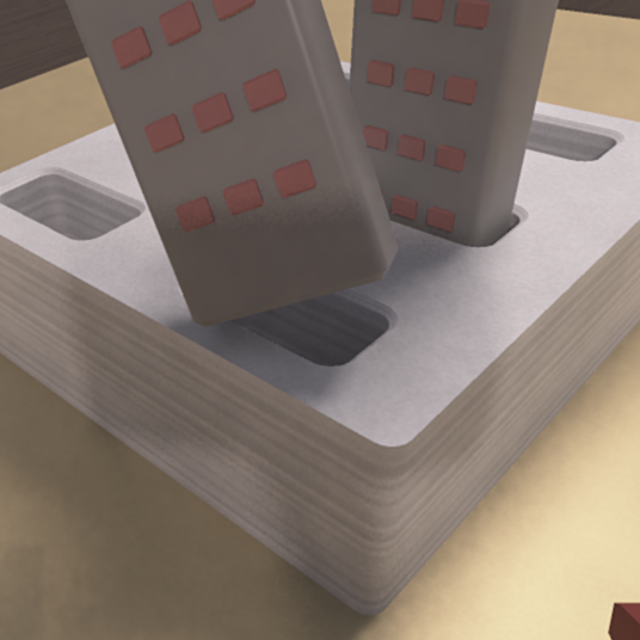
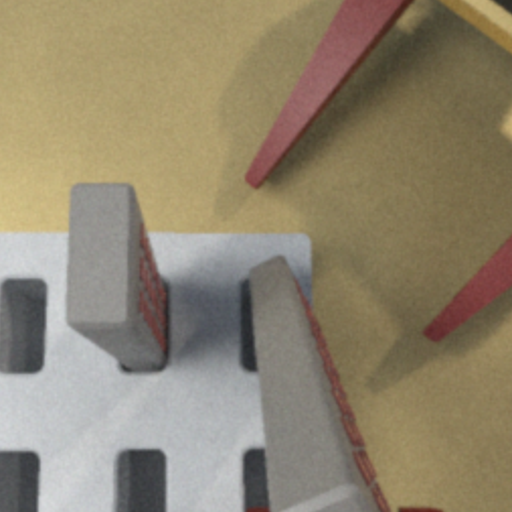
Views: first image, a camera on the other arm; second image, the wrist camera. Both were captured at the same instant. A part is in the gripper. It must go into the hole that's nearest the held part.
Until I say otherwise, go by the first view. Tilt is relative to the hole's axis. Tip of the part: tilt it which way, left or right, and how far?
20° to the left

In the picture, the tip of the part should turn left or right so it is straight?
left

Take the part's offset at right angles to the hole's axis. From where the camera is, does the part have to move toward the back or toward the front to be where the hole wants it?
back

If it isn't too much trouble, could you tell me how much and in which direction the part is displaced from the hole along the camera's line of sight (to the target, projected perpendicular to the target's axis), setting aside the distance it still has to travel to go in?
10 mm toward the camera

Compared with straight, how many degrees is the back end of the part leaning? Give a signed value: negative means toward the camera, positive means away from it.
+20°

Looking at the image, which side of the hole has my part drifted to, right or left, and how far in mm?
Right, 2 mm
